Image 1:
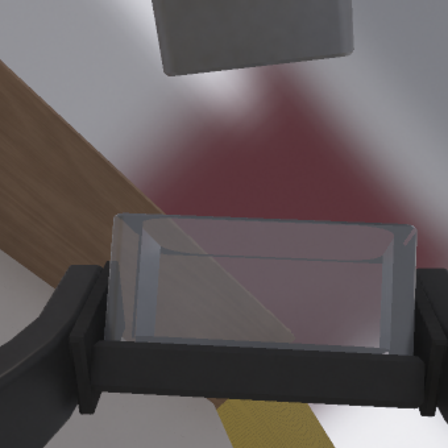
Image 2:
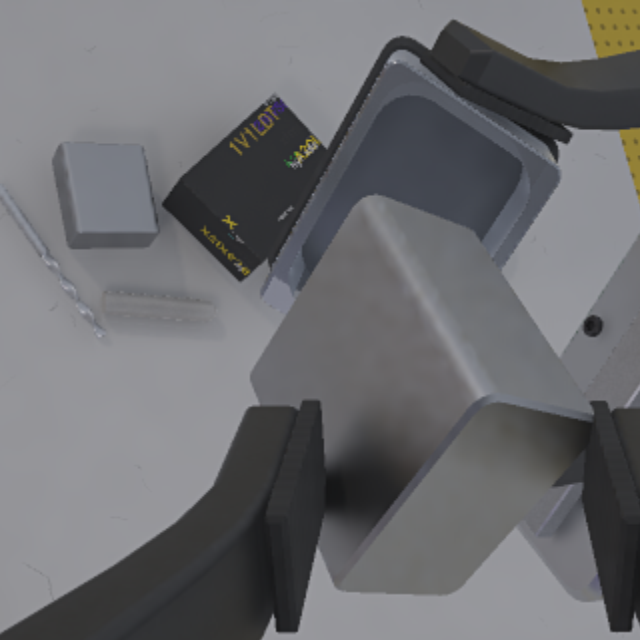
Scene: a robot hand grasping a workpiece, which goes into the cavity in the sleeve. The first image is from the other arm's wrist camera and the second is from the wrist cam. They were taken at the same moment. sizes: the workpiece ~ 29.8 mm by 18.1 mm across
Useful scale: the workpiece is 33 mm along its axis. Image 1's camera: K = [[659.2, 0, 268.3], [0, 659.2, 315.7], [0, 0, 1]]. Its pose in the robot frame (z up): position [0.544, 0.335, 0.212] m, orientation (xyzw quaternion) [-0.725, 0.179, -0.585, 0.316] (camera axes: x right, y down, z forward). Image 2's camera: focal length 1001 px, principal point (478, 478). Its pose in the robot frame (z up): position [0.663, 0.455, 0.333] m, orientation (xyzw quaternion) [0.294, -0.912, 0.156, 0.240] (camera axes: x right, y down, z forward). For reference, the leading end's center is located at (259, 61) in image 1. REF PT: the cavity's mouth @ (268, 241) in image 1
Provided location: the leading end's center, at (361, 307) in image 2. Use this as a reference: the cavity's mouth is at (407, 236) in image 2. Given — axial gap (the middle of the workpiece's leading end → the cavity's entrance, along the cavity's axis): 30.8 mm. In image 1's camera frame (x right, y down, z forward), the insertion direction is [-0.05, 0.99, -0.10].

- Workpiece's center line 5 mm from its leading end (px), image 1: (256, 28)
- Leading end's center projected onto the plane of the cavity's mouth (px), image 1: (249, 245)
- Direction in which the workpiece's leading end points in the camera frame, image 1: [0.11, 0.89, 0.44]
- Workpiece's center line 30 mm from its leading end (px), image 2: (457, 489)
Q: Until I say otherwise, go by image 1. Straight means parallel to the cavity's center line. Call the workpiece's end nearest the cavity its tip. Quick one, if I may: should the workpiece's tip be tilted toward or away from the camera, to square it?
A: Toward
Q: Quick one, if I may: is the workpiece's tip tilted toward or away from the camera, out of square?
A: Away
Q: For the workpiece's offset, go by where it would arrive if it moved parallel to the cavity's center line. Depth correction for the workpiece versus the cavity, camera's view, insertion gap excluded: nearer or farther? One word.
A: nearer
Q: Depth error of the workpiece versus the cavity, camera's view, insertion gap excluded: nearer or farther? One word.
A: farther
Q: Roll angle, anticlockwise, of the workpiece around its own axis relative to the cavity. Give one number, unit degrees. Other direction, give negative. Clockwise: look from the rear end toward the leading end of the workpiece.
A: 1
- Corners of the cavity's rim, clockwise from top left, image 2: (398, 77), (546, 176), (415, 375), (274, 294)
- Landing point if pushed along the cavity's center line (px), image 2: (375, 243)
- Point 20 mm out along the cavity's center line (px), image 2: (402, 275)
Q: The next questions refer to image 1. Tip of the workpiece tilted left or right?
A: Right
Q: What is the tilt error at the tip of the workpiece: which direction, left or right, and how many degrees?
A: Right, 10°
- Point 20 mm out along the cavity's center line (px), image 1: (275, 116)
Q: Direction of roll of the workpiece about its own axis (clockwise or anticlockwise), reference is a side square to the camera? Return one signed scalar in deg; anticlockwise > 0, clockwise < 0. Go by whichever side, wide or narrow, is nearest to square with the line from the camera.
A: -2
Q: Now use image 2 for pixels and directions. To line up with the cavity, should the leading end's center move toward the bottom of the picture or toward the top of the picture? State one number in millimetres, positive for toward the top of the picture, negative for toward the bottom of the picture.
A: 1
